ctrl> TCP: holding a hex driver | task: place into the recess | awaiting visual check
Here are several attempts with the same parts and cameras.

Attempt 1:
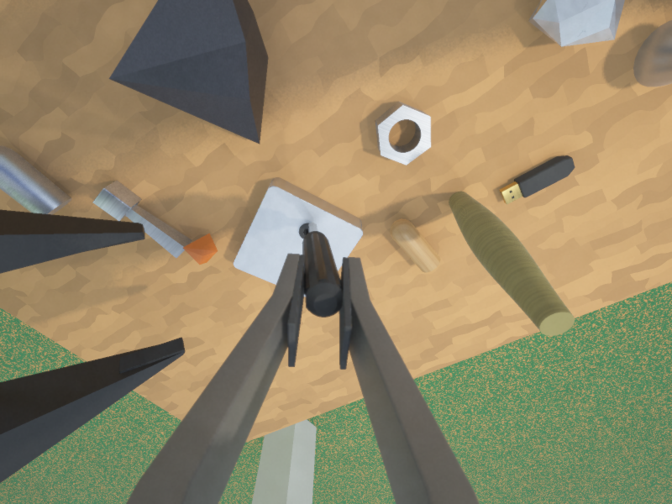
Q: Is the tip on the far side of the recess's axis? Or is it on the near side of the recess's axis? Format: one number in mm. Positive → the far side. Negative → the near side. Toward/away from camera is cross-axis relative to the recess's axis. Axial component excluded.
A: -8
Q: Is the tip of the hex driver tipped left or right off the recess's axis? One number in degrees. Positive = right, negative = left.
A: -4.1
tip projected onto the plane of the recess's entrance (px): (312, 224)
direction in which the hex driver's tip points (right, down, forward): [-0.12, -0.31, 0.94]

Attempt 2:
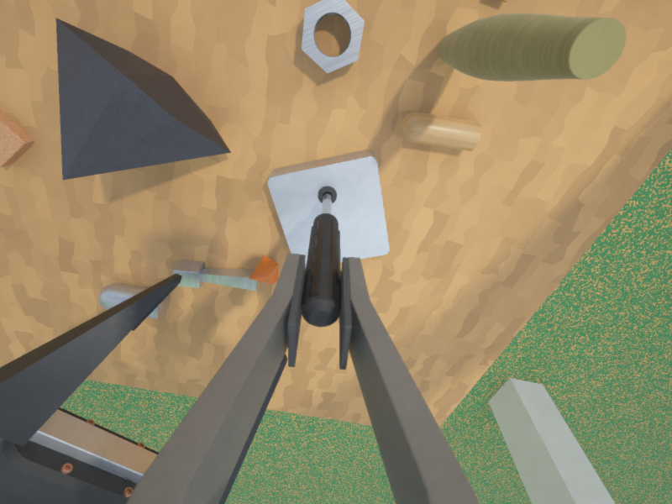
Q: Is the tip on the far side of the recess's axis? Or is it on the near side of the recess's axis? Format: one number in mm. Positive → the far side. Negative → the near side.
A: 0
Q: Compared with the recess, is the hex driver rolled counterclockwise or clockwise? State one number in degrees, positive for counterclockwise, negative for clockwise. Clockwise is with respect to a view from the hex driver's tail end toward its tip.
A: 0.0
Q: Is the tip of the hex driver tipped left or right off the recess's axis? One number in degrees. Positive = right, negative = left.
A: -0.1
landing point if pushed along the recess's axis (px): (327, 196)
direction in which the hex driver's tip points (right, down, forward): [0.00, -0.53, 0.85]
